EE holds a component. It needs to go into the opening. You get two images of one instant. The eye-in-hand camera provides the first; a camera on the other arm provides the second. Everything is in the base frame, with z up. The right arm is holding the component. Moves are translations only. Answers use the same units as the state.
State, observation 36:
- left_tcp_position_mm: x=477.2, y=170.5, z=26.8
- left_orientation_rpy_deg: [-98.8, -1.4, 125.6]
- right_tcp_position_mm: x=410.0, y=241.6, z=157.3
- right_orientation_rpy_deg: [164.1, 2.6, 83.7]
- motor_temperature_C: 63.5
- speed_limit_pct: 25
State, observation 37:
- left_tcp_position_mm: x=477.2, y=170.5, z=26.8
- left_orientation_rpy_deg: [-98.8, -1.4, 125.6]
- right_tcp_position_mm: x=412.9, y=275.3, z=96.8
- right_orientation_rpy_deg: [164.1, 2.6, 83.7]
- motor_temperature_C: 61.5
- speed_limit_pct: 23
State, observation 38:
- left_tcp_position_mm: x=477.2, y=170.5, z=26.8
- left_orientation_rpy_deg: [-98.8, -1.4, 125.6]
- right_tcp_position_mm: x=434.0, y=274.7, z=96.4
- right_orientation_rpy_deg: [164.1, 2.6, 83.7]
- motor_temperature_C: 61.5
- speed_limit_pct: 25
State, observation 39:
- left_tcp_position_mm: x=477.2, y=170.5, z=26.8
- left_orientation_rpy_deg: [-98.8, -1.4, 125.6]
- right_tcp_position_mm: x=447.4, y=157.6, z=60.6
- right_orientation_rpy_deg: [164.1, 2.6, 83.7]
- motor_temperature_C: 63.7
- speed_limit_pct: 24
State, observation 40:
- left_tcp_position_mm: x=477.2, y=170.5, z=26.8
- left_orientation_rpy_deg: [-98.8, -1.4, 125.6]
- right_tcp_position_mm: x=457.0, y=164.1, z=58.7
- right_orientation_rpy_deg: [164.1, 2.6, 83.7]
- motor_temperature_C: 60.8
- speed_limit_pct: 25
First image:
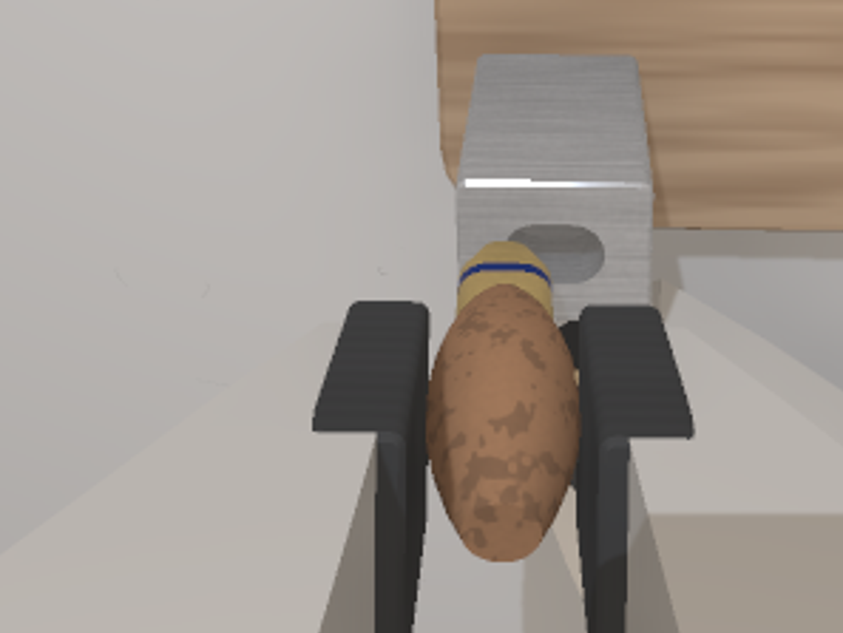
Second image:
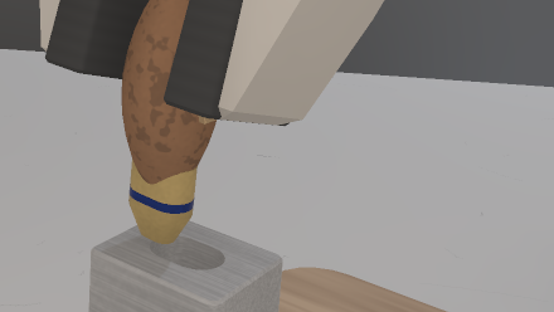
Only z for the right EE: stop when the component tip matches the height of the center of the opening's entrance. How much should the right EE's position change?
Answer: x=0.0, y=0.0, z=-0.6
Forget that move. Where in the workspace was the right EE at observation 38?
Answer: x=434.0, y=274.7, z=96.4
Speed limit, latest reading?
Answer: 25%
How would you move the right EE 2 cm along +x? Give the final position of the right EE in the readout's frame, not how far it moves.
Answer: x=477.0, y=164.1, z=58.7
